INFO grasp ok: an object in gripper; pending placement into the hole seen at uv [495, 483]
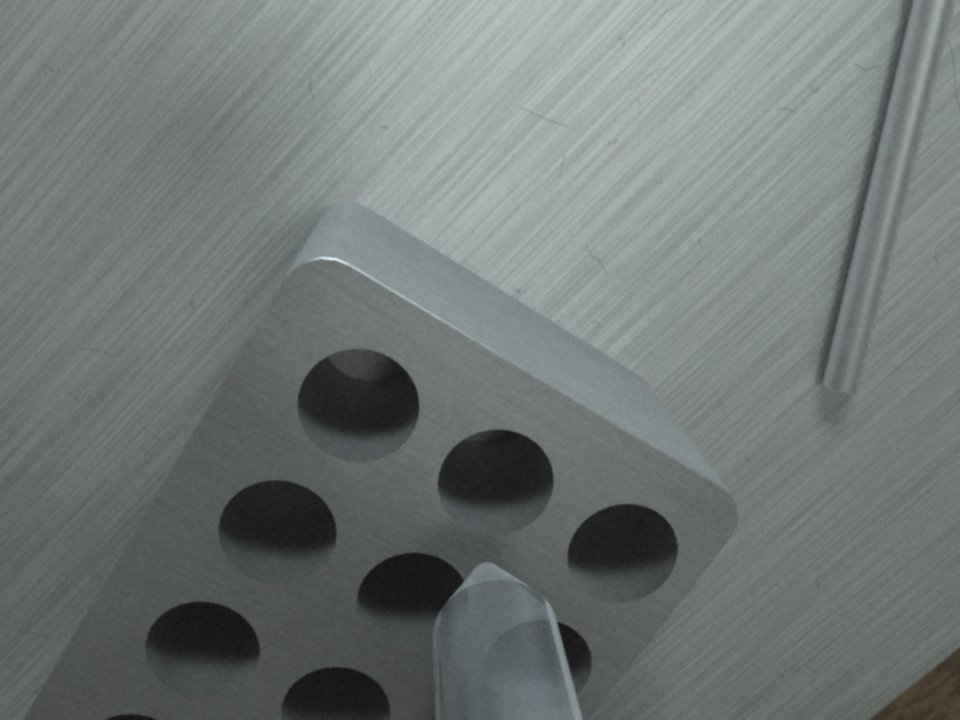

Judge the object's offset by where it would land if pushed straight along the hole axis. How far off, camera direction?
15.2 mm too far from the camera.
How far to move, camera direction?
15.2 mm toward the camera.
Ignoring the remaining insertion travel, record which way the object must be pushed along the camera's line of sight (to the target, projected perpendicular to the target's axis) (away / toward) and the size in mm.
Toward, 15.2 mm
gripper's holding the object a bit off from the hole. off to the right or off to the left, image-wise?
to the left
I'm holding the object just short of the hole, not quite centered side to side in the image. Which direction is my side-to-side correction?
Rightward.
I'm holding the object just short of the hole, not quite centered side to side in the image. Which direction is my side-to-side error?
Leftward.
